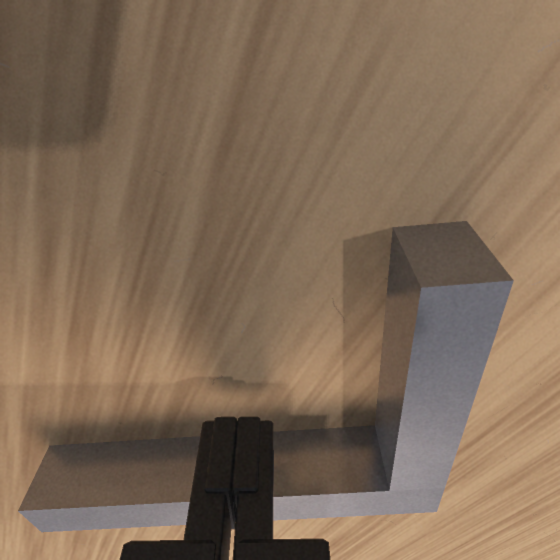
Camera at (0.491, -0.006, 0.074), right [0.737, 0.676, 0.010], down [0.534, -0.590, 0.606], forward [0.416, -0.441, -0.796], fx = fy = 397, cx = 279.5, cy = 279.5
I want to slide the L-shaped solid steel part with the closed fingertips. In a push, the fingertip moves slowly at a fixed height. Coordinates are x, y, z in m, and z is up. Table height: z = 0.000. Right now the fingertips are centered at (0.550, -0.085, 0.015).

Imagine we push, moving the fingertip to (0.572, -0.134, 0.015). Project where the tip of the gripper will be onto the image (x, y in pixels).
(199, 519)

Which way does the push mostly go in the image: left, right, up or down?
down

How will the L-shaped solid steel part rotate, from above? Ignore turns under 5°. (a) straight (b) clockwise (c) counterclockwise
c

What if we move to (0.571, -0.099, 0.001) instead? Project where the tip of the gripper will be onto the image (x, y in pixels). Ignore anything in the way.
(266, 439)
